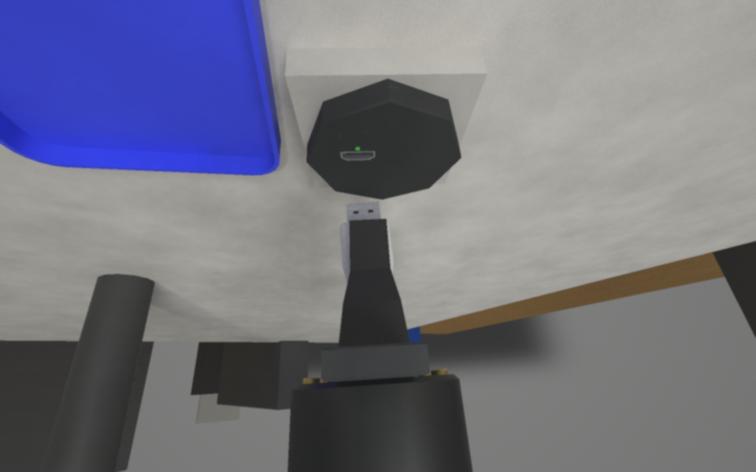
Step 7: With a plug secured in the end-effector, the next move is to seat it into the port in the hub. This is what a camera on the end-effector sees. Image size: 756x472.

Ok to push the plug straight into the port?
Not yet. Tilt the plug's tail end 3° left, pivoting on its tip. Move the plug 1 mm left and 1 mm toward the camera. Then guide it straight in.
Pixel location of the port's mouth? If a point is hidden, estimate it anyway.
(357, 155)
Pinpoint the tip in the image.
(362, 205)
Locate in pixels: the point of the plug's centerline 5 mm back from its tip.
(363, 215)
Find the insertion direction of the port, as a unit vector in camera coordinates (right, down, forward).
[-0.06, -0.91, 0.41]
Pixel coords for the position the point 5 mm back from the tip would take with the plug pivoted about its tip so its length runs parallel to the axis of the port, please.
(363, 215)
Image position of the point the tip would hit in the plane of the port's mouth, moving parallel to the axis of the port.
(360, 156)
